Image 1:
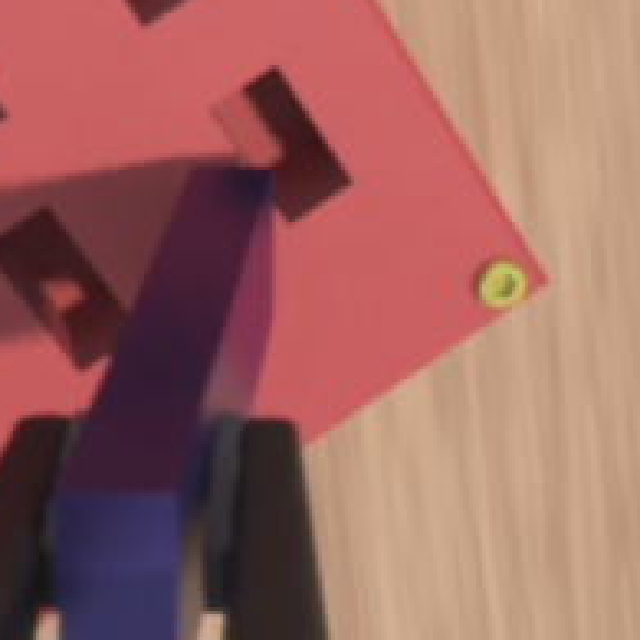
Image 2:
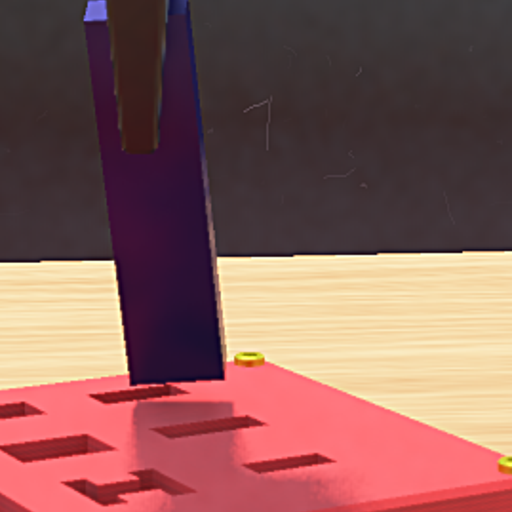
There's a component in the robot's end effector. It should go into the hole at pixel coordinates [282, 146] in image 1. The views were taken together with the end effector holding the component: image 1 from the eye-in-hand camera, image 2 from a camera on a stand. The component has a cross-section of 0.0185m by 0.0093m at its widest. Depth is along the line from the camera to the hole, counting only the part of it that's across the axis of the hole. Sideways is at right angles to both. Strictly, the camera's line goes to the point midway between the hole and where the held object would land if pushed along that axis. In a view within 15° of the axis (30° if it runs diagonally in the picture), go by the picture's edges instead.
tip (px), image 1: (233, 241)
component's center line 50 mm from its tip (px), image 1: (170, 438)
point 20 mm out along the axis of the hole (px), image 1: (325, 213)
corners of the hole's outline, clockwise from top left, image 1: (208, 108), (276, 63), (354, 183), (288, 226)
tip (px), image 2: (178, 370)
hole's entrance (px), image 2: (138, 394)
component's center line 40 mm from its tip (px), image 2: (157, 188)
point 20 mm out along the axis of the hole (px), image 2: (137, 294)
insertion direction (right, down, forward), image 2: [0.00, 1.00, 0.08]
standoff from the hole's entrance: 6.4 mm
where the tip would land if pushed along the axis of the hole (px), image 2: (179, 402)
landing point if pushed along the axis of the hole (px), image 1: (222, 219)

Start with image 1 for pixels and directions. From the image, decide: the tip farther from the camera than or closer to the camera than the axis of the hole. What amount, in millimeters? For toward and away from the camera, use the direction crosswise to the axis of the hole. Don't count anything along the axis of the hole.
farther, 4.3 mm

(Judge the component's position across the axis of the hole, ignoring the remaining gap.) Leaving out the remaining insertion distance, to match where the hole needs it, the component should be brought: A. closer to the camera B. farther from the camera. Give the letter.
A

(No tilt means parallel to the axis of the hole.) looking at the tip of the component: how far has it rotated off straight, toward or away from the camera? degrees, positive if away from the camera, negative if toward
+12°

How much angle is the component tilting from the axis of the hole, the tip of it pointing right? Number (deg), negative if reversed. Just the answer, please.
15

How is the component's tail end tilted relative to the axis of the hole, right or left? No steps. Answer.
left

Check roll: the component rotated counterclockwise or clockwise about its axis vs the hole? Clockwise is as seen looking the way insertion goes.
clockwise

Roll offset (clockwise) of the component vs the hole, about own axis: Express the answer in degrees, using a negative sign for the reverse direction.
31

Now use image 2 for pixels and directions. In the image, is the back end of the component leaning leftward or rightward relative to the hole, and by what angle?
Leftward, 6°

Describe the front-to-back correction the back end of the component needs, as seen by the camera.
Leaning away from the camera

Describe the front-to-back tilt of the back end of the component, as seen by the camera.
Leaning toward the camera
